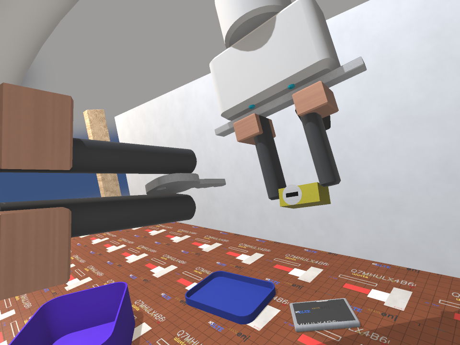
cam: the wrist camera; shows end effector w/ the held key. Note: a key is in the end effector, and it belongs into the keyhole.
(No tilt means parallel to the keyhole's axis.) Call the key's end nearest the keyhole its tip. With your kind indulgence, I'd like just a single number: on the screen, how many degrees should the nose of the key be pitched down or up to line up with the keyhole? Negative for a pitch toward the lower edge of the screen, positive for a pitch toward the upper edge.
-10°
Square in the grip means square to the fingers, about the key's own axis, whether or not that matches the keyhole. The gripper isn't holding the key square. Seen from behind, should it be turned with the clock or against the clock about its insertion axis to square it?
It should be turned with the clock.
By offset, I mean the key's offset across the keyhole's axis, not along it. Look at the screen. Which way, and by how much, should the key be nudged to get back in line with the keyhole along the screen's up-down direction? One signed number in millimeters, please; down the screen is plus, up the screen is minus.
-2.8 mm
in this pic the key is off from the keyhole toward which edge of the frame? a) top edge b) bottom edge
b
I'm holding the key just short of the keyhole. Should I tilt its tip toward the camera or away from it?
Away from the camera.
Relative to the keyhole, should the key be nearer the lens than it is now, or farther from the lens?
Nearer
